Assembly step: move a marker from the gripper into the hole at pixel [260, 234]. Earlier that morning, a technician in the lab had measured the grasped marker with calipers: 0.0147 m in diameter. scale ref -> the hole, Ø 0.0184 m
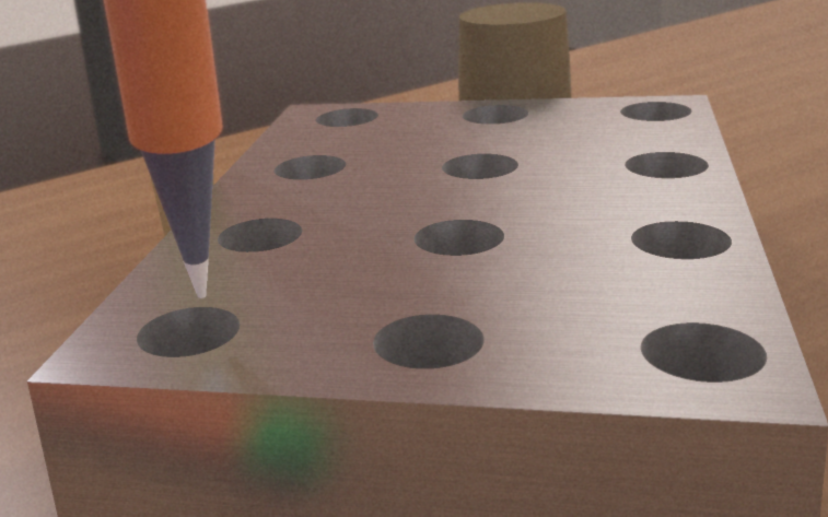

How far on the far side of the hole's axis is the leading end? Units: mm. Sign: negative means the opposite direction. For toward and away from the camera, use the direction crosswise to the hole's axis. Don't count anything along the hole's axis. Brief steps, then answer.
Leading end at (201, 295), hole at (260, 234)
Gap along the axis ≈ 7.4 mm
Pushed straight in, it lands at (207, 333)
Its miss has a component of 89.6 px to the near side
Scale that way ≈ 2.14 px/mm
Offset = 89.6 / 2.14 = 41.9 mm
Final answer: -41.9
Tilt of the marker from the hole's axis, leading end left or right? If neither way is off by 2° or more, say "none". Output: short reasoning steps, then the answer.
Leading end at (201, 295)
30 mm back along its center line: (177, 143)
If it were straight, that would be at (176, 130)
The difference has a component of 0.4 px right
At about 6.28 px/mm, that's 0.4 / 6.28 = 0.1 mm
Its back end leans asin(0.1 / 30) = 0° that way
Final answer: none
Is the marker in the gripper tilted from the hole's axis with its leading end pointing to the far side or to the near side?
far side
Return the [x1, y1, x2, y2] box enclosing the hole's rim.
[217, 218, 301, 252]
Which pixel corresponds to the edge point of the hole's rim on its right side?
(302, 228)
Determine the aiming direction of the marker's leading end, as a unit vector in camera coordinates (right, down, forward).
[0.07, 0.86, 0.51]
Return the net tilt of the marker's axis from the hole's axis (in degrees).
10
